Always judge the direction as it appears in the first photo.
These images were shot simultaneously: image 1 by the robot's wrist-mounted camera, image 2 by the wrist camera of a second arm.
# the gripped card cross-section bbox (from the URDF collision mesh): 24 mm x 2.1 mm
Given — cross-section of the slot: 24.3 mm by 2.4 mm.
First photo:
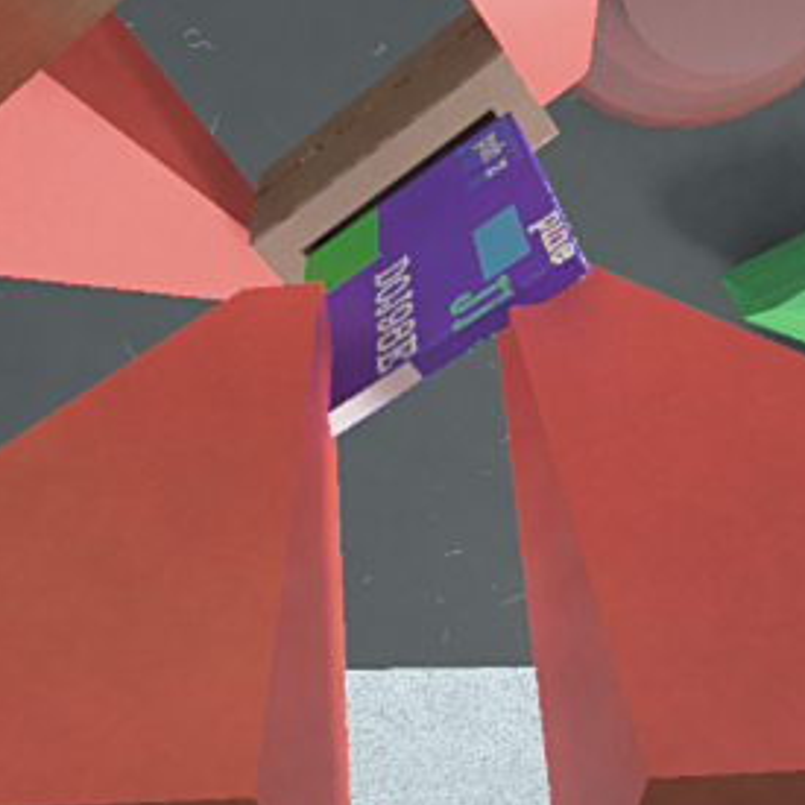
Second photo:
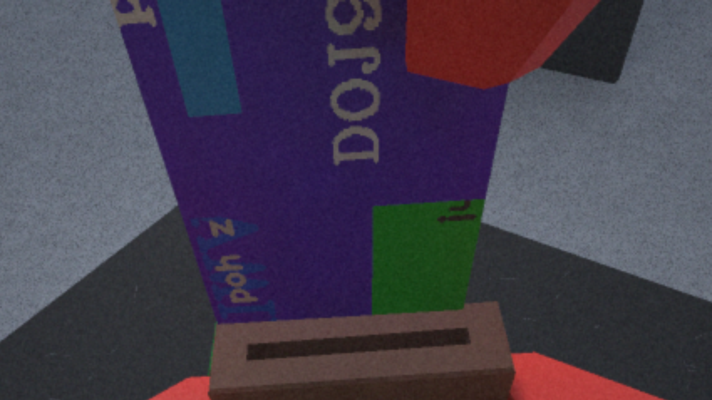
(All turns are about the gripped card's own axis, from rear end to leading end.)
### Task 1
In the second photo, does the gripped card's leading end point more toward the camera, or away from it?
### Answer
away
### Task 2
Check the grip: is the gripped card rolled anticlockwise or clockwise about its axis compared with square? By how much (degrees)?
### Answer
anticlockwise, 32 degrees
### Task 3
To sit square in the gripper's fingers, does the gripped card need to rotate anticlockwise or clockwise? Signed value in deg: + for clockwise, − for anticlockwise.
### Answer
32
